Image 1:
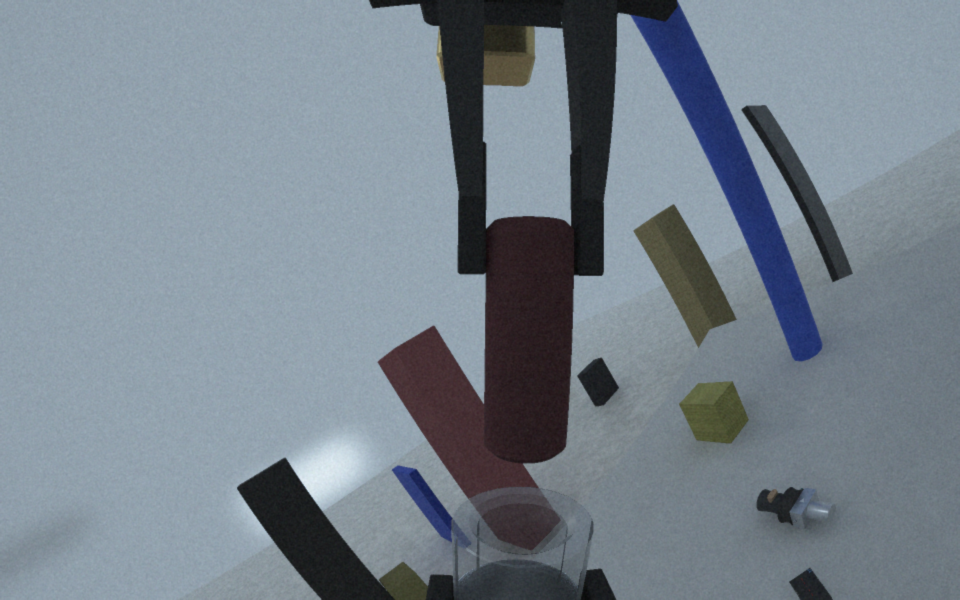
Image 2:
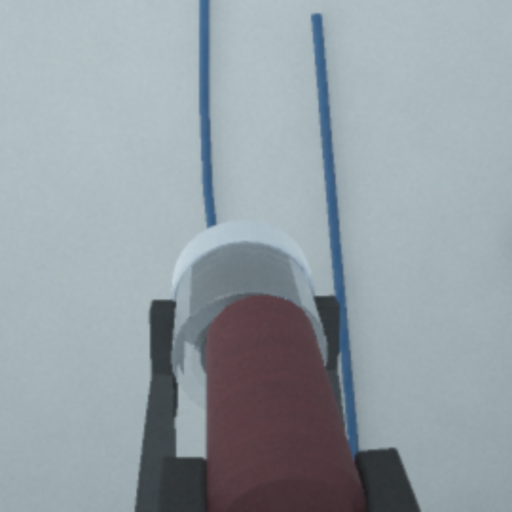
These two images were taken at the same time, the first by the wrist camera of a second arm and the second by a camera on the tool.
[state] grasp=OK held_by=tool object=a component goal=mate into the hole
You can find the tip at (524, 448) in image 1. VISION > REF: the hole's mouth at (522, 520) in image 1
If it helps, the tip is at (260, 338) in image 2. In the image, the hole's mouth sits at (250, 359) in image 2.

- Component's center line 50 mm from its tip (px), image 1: (529, 262)
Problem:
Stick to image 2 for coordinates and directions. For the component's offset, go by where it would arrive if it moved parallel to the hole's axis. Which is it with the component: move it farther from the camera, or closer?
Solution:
Move it farther from the camera, 13.5 mm.
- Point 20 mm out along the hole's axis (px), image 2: (255, 404)
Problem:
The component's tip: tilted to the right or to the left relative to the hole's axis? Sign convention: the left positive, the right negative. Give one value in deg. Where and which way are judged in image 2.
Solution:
0
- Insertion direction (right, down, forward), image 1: [-0.01, 1.00, 0.07]
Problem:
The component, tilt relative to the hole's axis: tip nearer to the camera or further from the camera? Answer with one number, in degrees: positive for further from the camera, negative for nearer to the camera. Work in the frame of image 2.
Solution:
1
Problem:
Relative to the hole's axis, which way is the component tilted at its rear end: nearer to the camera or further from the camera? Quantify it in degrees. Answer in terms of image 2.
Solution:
Nearer, 1 deg
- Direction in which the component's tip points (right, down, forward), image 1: [-0.01, 1.00, 0.05]
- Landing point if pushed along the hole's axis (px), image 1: (522, 493)
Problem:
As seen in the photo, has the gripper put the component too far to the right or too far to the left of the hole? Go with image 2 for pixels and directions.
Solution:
It has put it too far to the right.
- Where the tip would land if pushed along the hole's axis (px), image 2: (255, 308)
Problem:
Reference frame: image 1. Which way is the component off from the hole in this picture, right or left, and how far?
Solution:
Left, 0.6 mm
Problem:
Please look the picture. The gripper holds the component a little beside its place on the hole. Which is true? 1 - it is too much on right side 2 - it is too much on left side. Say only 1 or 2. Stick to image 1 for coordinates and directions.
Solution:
2
